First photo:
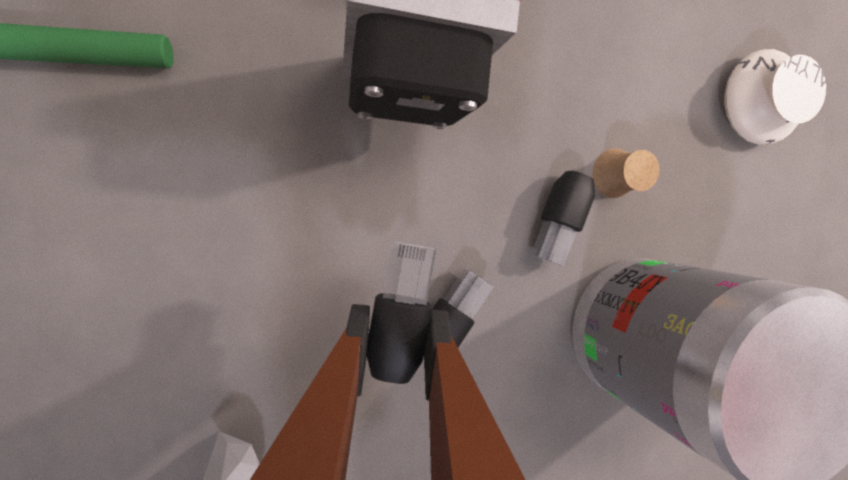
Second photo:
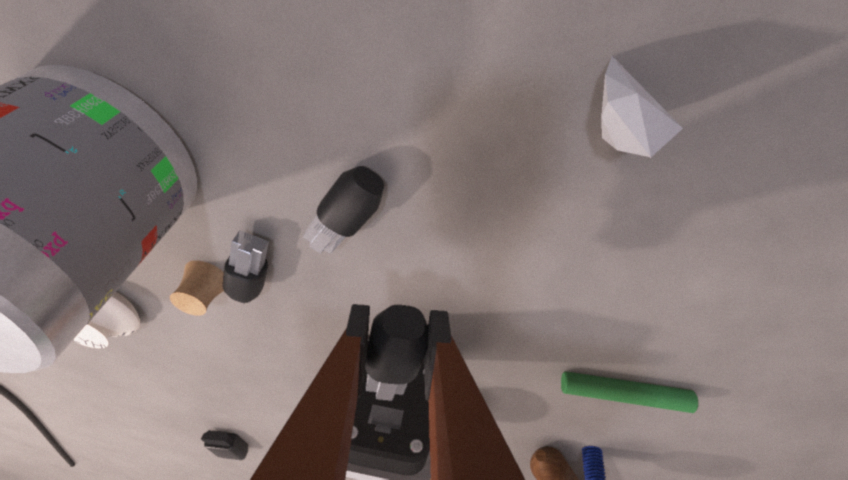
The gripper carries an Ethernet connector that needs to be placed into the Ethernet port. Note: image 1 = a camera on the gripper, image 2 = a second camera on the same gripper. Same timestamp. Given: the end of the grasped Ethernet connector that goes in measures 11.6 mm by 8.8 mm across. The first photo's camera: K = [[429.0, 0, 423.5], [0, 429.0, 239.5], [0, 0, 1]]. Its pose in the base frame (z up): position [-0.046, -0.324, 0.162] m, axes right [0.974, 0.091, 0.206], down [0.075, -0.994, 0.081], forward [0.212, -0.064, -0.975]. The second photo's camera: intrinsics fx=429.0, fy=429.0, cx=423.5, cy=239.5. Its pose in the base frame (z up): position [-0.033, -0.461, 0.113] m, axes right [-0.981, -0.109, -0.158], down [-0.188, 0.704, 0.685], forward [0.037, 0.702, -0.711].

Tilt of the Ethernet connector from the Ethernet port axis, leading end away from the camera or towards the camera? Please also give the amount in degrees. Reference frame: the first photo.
away, 2°
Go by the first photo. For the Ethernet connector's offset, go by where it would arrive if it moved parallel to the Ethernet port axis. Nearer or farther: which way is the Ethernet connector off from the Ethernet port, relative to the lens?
Nearer
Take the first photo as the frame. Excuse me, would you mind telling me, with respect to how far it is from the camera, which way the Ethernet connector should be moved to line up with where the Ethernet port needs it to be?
Farther from the camera
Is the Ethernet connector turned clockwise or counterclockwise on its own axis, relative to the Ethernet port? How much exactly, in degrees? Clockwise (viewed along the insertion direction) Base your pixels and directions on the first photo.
counterclockwise, 8°
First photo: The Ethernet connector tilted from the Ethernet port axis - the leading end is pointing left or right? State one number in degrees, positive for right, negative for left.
+5
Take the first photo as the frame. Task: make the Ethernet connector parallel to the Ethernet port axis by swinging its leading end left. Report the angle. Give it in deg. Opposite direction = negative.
+5
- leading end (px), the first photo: (414, 245)
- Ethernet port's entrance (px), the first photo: (419, 104)
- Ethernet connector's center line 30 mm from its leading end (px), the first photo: (394, 354)
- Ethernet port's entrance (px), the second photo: (386, 416)
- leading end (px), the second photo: (385, 382)
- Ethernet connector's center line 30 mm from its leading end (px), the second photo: (400, 333)
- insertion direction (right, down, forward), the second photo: [-0.11, 0.70, 0.70]
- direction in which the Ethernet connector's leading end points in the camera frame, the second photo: [-0.20, 0.67, 0.71]
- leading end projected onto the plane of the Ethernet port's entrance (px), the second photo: (380, 430)
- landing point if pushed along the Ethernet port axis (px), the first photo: (427, 100)
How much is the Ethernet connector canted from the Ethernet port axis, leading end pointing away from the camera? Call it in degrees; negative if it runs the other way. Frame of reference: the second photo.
+2
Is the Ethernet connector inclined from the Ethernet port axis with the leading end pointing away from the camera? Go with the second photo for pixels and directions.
yes
